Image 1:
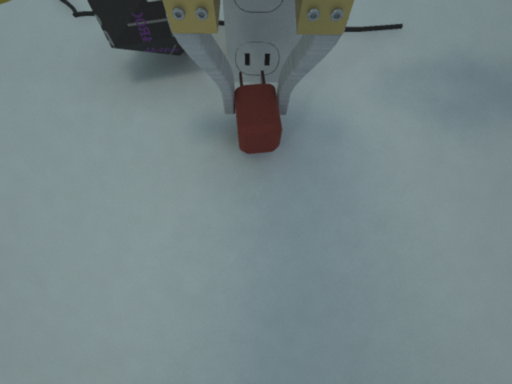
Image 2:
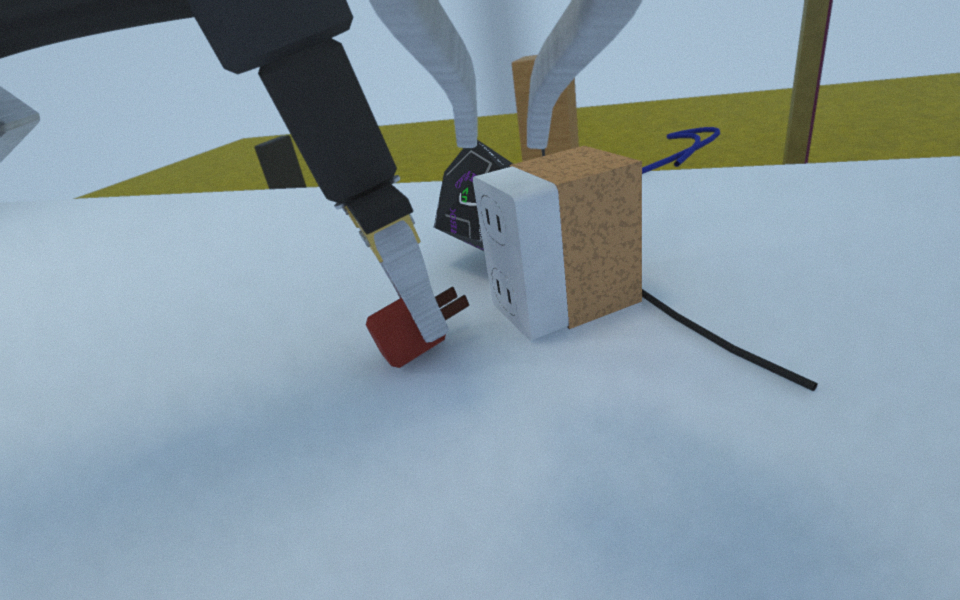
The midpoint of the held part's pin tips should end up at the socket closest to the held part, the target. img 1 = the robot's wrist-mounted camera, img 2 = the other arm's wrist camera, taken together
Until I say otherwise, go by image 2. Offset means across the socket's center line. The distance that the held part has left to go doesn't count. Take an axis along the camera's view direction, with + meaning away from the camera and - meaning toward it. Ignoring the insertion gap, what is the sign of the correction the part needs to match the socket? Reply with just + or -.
-
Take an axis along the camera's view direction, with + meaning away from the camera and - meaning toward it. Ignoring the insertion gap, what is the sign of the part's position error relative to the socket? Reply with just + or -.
+
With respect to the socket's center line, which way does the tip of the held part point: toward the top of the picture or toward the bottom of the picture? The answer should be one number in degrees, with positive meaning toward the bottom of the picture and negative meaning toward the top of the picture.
-12
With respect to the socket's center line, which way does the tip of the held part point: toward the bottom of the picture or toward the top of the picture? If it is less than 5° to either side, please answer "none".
Up
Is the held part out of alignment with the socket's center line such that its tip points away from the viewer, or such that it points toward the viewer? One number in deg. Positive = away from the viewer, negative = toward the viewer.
1
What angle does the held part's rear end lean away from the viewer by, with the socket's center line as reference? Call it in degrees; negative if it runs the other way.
-1
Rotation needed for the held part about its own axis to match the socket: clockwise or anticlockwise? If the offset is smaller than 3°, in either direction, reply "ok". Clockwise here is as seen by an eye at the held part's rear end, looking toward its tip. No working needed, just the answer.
ok
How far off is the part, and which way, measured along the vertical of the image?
5 mm toward the top
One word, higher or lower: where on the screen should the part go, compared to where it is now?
lower
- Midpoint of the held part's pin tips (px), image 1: (251, 74)
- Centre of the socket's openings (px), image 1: (257, 59)
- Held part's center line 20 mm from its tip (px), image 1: (254, 102)
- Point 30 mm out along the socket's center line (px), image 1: (256, 89)
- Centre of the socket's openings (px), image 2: (503, 291)
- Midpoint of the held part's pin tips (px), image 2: (461, 295)
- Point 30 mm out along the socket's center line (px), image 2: (448, 310)
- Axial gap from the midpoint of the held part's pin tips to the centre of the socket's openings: 21 mm
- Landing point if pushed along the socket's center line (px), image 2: (499, 282)
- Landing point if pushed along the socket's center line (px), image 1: (251, 53)
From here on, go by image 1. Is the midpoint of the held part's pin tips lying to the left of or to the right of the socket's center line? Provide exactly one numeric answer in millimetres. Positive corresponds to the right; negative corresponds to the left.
-3
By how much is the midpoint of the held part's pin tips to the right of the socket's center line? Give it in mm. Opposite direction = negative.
-3
